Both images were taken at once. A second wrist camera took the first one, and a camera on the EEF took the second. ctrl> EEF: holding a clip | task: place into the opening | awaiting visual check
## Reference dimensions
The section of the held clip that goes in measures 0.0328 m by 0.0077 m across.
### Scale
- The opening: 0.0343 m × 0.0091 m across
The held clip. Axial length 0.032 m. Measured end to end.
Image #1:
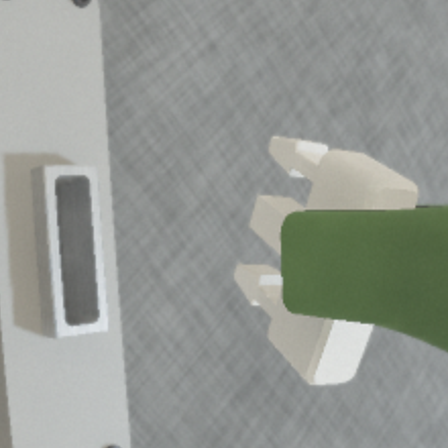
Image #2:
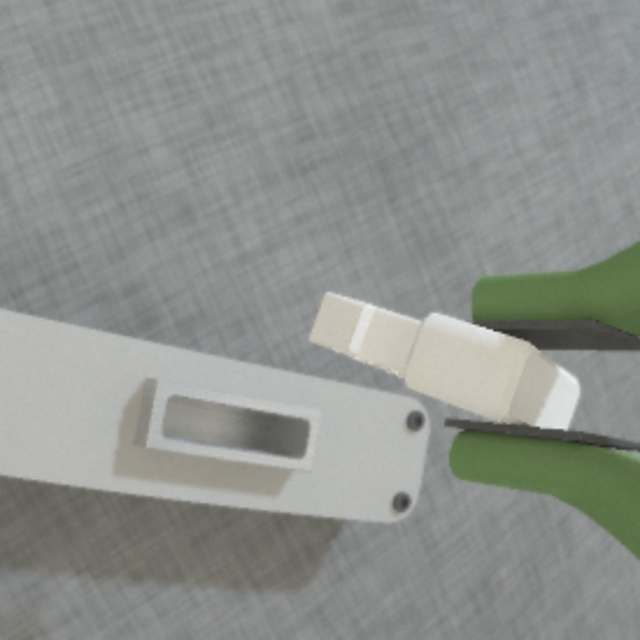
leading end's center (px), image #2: (361, 336)
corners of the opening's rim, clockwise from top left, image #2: (167, 393), (312, 419), (304, 460), (159, 438)
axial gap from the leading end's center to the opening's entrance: 44.4 mm
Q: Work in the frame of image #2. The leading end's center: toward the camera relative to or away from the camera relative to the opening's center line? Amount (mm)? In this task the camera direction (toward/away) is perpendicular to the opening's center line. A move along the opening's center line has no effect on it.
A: 3.2 mm toward
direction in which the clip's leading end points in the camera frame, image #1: [-0.36, -0.39, 0.85]
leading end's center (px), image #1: (269, 211)
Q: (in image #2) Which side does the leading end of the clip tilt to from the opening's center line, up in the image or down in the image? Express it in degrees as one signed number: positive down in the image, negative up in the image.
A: -14
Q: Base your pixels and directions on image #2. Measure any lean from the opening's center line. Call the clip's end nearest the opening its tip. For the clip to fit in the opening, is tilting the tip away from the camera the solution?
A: Yes
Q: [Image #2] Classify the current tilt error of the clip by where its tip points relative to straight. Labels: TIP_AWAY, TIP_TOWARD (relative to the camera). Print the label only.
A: TIP_TOWARD
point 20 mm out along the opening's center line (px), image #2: (288, 438)
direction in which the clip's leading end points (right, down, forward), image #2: [-0.79, -0.28, 0.54]
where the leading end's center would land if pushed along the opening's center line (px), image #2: (234, 336)
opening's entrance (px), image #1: (77, 250)
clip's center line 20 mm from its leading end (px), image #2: (473, 373)
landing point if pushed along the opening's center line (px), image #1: (143, 225)
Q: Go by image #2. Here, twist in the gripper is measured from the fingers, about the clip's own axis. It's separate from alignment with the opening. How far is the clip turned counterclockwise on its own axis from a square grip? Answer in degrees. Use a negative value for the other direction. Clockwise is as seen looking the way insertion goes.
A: -2
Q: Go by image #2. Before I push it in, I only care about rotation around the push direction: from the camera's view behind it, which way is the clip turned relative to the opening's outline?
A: Clockwise
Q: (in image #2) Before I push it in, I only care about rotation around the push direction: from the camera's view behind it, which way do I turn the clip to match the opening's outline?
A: Counterclockwise
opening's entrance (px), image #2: (239, 428)
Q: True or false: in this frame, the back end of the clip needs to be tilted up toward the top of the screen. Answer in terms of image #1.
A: True
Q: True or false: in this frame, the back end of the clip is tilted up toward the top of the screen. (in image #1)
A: False
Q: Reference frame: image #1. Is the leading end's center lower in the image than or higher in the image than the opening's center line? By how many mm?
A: 4.4 mm higher
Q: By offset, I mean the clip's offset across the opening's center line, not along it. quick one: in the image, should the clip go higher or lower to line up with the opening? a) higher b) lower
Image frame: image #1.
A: b
